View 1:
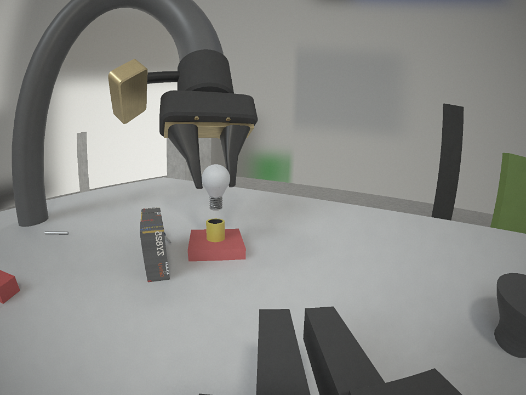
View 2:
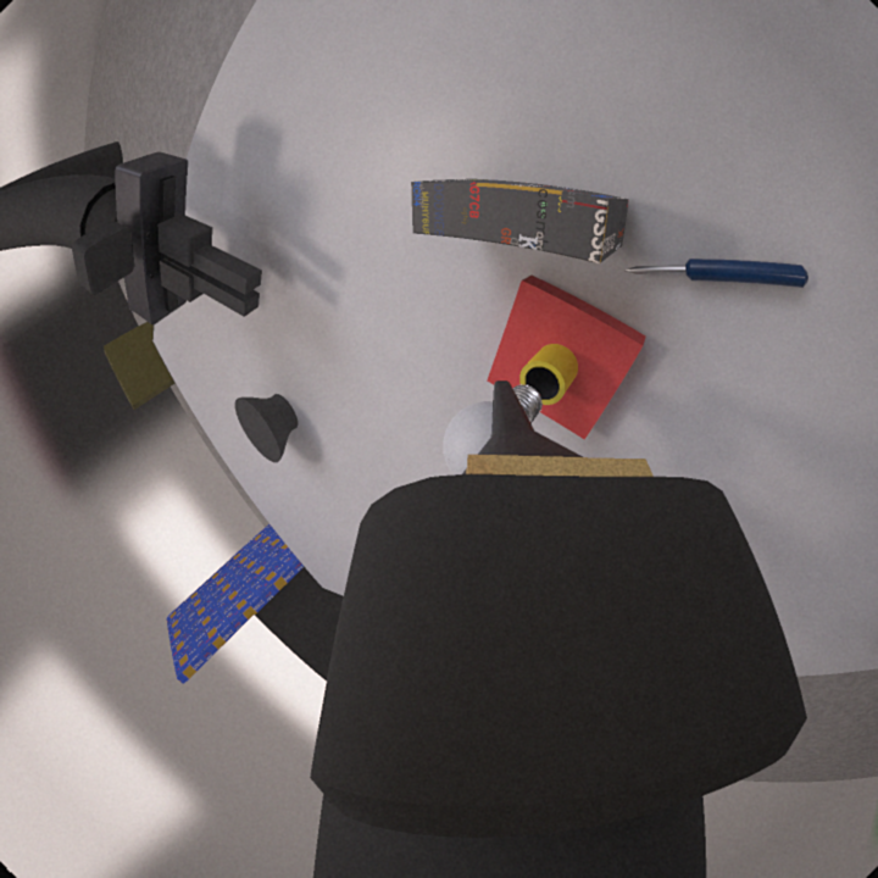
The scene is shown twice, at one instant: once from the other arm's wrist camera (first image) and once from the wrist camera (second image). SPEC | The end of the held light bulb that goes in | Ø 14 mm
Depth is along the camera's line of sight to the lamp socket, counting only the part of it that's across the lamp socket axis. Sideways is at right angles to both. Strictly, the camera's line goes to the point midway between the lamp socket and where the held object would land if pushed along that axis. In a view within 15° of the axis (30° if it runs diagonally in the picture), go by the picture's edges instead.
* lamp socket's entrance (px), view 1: x=215, y=221
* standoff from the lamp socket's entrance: 14 mm
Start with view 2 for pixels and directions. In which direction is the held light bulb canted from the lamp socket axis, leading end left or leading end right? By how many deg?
0°
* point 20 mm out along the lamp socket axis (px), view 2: x=522, y=407
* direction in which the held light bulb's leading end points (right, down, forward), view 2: [0.55, -0.54, 0.63]
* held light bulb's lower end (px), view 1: x=216, y=208
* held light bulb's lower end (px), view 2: x=526, y=400
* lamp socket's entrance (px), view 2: x=541, y=383
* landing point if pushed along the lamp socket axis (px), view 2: x=539, y=383
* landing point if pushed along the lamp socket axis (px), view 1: x=216, y=221
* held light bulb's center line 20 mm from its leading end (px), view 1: x=215, y=189
